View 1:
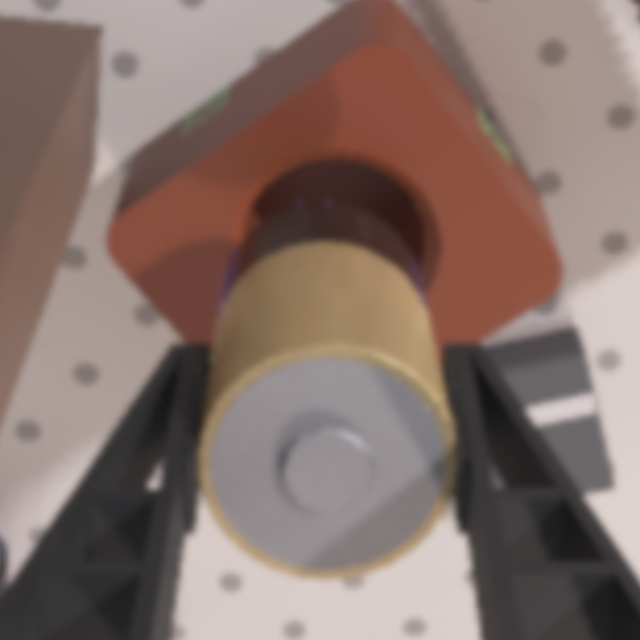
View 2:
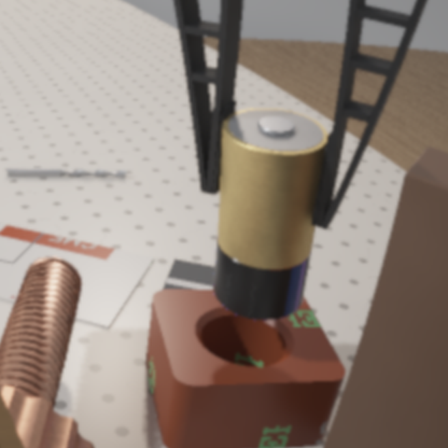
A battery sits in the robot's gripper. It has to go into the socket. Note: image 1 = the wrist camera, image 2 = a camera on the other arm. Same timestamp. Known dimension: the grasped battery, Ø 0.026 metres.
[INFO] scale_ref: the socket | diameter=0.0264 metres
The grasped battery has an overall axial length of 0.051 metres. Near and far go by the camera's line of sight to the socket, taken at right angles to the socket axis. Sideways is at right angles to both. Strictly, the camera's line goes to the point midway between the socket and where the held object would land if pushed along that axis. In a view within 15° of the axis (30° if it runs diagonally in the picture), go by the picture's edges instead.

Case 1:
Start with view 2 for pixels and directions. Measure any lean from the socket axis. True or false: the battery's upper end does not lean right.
true
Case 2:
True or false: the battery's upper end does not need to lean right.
false
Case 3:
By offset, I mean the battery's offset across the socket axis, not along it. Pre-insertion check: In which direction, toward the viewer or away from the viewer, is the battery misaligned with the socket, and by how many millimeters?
Toward the viewer, 2 mm
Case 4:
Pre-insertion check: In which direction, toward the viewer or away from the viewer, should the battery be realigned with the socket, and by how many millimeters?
Away from the viewer, 2 mm
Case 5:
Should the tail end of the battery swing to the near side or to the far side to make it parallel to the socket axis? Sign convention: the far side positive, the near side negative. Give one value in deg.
7
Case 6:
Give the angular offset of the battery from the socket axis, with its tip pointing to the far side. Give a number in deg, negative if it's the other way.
7
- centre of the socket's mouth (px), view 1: (333, 248)
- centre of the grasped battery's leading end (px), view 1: (321, 294)
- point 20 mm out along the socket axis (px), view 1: (334, 315)
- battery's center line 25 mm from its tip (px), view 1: (324, 368)
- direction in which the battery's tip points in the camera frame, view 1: [-0.02, -0.27, 0.96]
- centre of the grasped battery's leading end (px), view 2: (258, 291)
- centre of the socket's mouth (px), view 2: (244, 334)
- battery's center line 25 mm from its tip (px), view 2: (267, 215)
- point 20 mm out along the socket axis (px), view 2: (256, 276)
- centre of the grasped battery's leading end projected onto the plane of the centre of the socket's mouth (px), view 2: (248, 338)
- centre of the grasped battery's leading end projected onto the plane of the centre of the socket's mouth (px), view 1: (321, 241)
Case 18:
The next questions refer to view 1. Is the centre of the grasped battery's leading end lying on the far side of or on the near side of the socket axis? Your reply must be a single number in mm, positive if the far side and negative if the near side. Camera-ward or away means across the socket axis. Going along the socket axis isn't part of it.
-1
